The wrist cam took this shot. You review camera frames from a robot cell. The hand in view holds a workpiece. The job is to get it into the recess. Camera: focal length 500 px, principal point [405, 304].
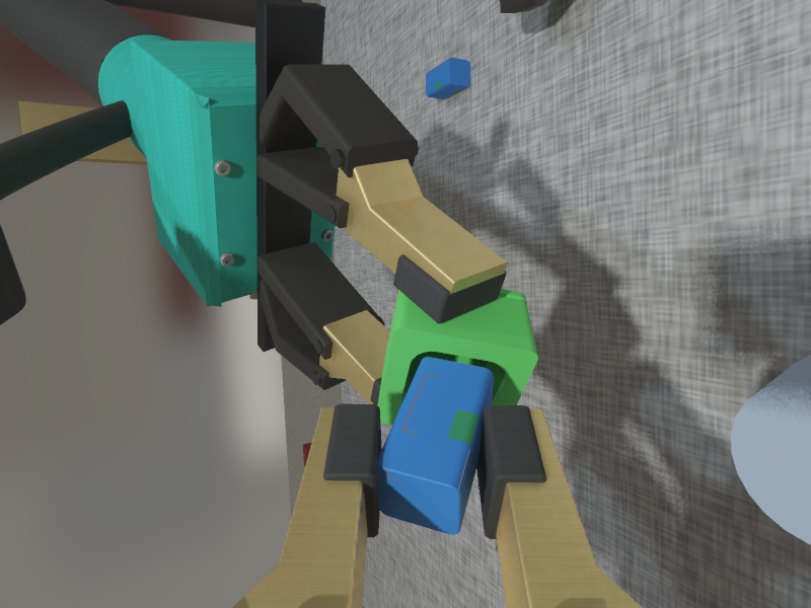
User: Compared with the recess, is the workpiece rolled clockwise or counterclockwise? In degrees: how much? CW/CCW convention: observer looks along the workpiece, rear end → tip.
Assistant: counterclockwise, 13 degrees
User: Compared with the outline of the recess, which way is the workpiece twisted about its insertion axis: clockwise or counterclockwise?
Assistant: It's twisted counterclockwise.
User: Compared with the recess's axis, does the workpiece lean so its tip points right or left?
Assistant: right
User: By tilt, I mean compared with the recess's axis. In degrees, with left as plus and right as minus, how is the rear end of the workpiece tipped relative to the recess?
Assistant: +15°
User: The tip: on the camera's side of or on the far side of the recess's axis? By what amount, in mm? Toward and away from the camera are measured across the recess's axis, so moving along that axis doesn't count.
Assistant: camera's side, 4.0 mm
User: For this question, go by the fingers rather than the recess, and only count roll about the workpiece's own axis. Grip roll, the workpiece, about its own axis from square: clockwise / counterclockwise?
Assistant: counterclockwise
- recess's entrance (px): [451, 390]
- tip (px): [456, 387]
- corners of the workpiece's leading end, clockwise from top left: [420, 354], [494, 368], [490, 418], [423, 403]
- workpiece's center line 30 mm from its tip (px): [417, 501]
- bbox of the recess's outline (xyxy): [397, 347, 511, 427]
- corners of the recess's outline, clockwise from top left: [414, 347], [511, 365], [484, 427], [397, 412]
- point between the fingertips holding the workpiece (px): [430, 437]
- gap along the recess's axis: 2.9 mm
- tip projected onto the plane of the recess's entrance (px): [456, 378]
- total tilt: 15 degrees
